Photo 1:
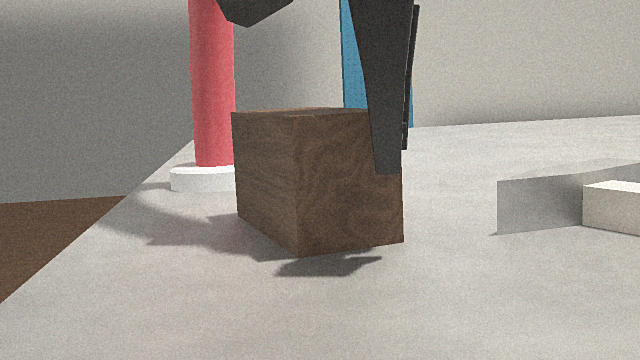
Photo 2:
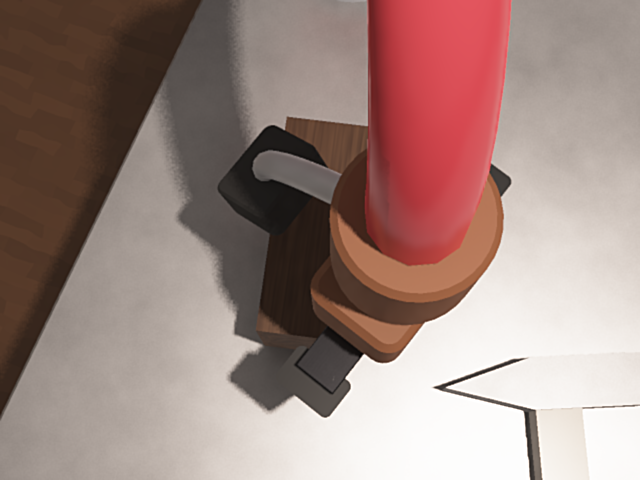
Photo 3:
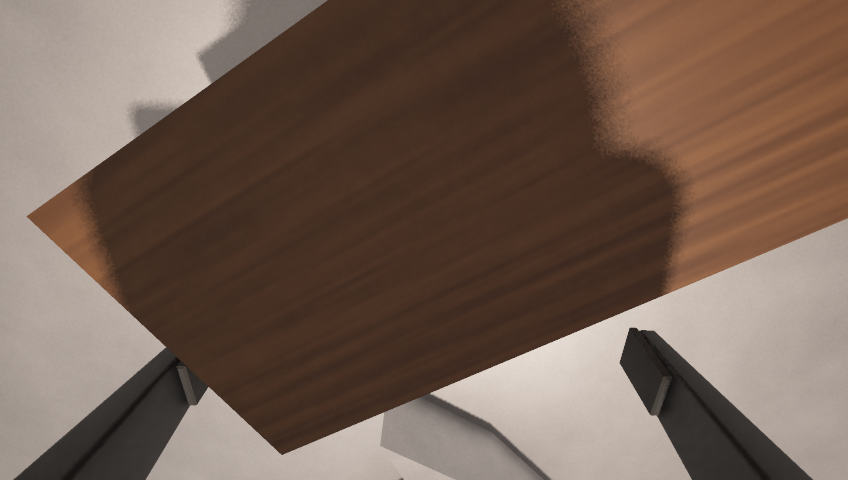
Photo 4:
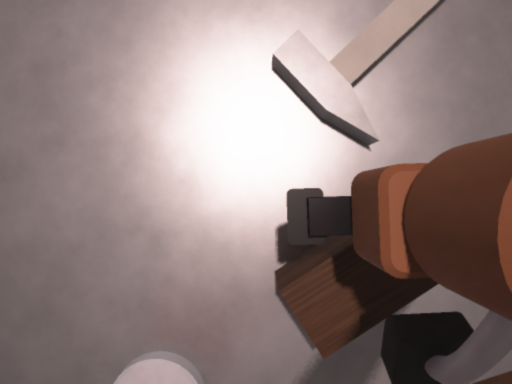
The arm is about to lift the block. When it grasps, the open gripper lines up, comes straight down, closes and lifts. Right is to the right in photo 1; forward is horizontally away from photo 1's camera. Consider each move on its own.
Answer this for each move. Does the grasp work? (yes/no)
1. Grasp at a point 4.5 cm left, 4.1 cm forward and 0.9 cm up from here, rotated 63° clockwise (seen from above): yes
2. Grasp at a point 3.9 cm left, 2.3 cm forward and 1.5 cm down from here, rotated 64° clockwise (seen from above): yes
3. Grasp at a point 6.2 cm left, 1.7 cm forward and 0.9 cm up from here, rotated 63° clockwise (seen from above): yes
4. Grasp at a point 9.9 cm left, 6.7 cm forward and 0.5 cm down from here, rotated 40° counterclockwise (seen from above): no
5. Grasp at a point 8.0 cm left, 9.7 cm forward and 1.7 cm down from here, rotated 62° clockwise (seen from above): no
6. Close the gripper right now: no
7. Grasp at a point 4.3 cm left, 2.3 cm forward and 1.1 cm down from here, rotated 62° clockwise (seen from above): yes
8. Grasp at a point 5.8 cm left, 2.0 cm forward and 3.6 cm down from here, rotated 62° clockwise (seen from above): yes
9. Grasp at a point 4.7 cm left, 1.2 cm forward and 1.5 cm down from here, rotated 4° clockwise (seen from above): no
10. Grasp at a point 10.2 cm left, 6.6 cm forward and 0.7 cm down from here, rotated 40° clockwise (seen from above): no
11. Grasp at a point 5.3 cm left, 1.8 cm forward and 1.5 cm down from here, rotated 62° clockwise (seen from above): yes
